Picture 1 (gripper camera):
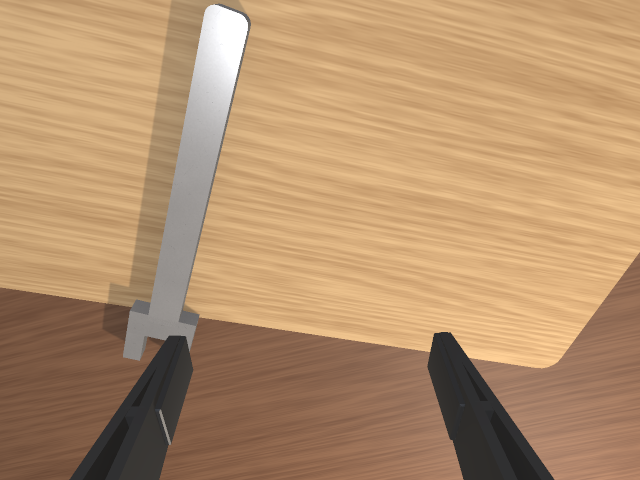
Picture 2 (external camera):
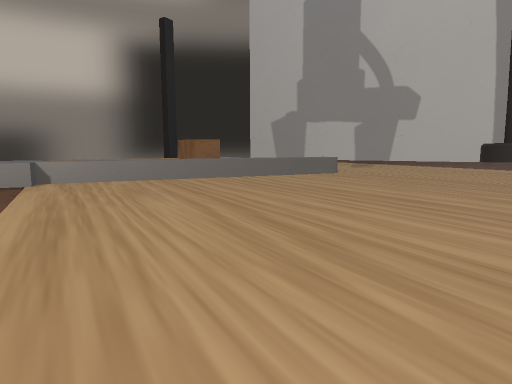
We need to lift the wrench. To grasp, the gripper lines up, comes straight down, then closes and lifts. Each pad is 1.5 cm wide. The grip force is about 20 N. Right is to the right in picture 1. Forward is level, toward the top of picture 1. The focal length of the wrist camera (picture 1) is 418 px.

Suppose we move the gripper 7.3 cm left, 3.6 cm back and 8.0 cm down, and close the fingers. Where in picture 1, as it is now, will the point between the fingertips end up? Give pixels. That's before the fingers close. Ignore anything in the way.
(170, 289)

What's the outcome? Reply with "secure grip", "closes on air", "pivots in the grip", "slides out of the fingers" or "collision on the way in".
secure grip

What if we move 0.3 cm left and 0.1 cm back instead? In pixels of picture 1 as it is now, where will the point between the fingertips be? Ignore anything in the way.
(300, 353)

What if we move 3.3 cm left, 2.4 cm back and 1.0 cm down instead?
(221, 379)
